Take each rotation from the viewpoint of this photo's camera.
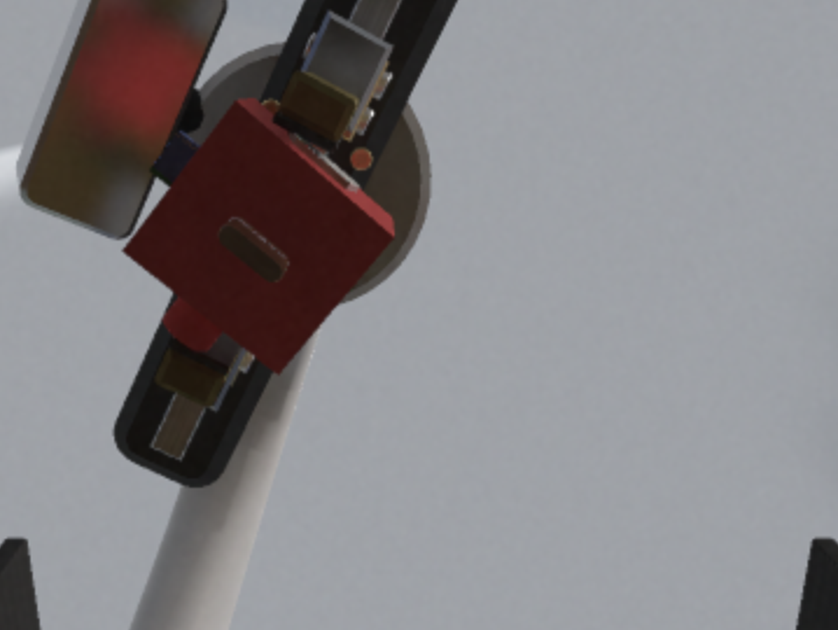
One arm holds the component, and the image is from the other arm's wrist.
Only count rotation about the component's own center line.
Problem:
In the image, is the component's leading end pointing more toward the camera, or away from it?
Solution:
toward

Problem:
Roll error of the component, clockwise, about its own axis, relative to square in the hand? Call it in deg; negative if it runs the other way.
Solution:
13
